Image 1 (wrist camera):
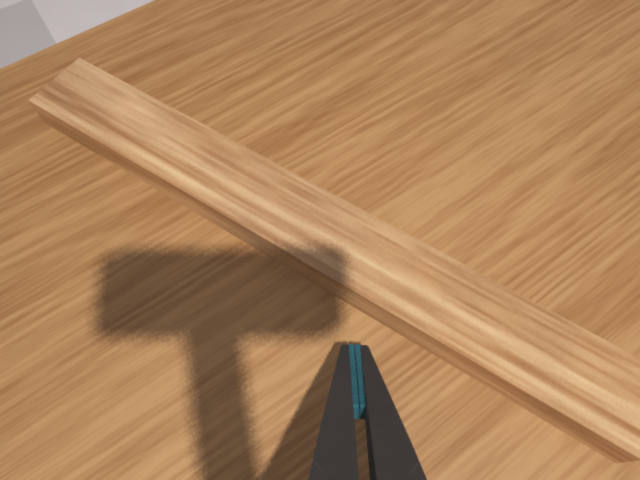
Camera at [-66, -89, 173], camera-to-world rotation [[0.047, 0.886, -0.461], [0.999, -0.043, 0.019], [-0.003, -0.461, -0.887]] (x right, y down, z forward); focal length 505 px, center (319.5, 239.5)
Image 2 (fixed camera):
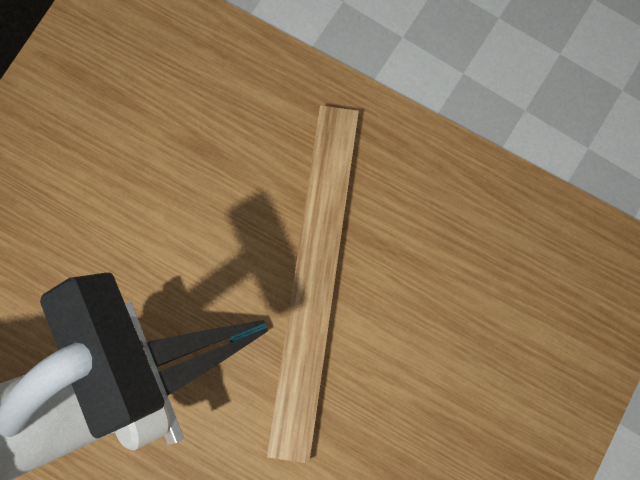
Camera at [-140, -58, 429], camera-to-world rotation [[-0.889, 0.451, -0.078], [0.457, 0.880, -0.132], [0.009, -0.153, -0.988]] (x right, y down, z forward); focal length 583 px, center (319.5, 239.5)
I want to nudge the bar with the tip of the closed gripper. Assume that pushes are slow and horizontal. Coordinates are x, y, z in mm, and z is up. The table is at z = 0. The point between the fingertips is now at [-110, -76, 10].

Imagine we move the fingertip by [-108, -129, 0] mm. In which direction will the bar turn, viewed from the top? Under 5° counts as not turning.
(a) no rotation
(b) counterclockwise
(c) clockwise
a

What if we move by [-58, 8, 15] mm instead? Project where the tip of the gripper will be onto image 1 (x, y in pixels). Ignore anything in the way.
[366, 177]

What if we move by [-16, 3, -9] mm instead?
[356, 311]
